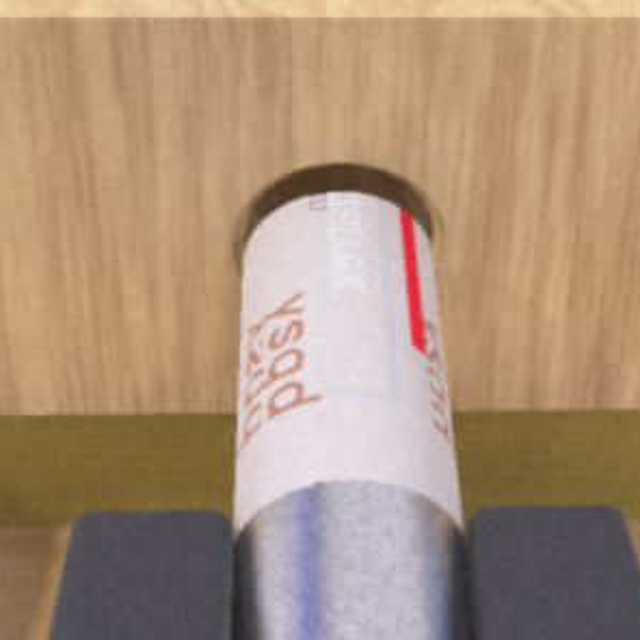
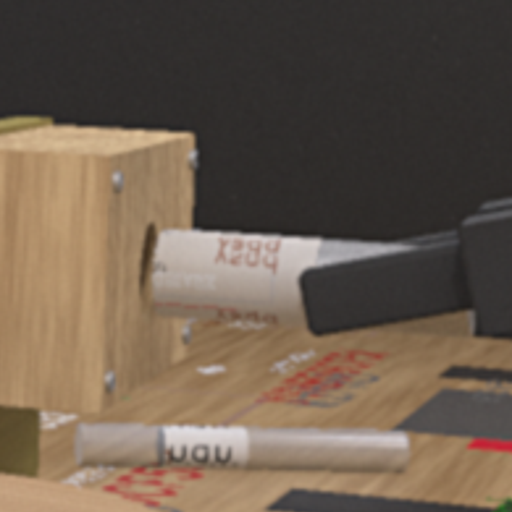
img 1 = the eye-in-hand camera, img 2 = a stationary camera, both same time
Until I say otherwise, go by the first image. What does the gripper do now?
It's lined up and straight, so push it straight in.
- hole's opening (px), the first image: (339, 246)
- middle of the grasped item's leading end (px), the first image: (338, 262)
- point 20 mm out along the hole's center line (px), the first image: (344, 402)
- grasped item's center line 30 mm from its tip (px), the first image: (347, 518)
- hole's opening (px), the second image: (149, 272)
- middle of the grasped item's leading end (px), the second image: (159, 272)
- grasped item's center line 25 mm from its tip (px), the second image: (278, 280)
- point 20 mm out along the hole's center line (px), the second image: (243, 278)
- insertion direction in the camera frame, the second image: [-0.96, -0.03, 0.28]
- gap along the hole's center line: 2.3 mm
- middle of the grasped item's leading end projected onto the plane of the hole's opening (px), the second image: (149, 272)
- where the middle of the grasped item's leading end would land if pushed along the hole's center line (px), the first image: (337, 245)
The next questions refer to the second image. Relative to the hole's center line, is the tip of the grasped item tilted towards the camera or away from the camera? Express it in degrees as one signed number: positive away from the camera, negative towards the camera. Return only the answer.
0
